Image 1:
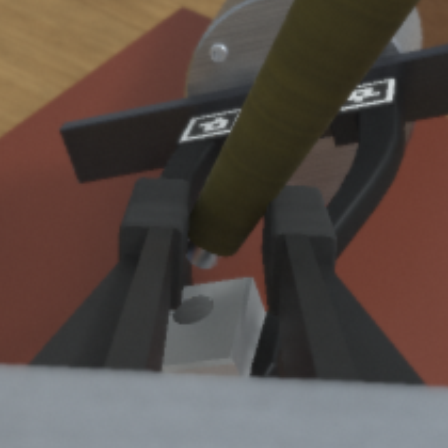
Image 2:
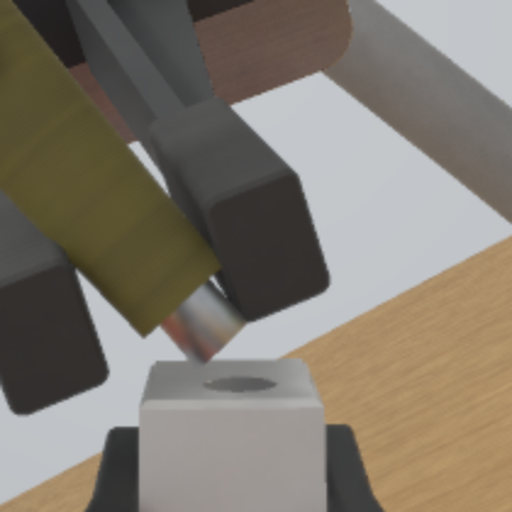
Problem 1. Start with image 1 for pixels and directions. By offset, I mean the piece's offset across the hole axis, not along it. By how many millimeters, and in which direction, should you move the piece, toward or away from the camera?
6.9 mm toward the camera

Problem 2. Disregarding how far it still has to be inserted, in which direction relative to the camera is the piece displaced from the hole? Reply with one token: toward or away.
away

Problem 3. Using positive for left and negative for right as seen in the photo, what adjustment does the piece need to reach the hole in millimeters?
+4.6 mm

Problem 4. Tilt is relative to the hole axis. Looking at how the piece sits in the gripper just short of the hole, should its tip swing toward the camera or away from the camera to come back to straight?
Its tip should swing 24° toward the camera.

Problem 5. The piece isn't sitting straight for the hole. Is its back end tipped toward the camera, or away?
Toward

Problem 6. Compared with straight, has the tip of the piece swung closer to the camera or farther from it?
farther

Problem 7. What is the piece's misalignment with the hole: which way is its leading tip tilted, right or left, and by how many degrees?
Left, 35 degrees

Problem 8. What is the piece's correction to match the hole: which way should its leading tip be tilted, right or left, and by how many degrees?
Right, 35 degrees

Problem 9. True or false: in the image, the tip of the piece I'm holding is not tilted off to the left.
False
